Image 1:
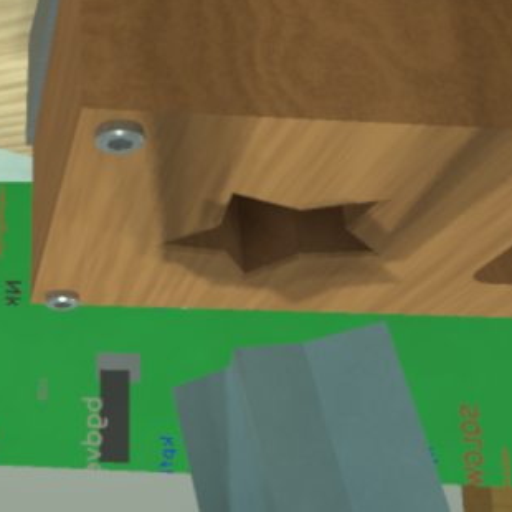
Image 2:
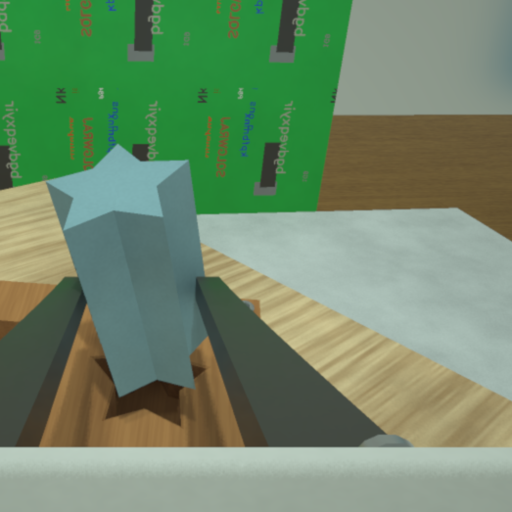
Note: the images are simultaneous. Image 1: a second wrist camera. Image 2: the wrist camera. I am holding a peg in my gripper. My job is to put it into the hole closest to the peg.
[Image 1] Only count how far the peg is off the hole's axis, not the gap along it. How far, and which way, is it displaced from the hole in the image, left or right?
1 mm left
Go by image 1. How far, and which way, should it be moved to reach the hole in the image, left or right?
1 mm right
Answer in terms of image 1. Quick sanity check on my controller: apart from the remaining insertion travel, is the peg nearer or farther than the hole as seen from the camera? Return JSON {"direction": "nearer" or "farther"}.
{"direction": "nearer"}
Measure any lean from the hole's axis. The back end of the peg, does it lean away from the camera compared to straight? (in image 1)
Yes
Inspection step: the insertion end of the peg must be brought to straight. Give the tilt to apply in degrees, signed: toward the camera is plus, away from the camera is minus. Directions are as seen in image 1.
-3°
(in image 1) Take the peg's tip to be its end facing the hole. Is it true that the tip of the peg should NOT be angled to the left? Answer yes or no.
yes
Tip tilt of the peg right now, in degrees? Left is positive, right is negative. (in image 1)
+9°
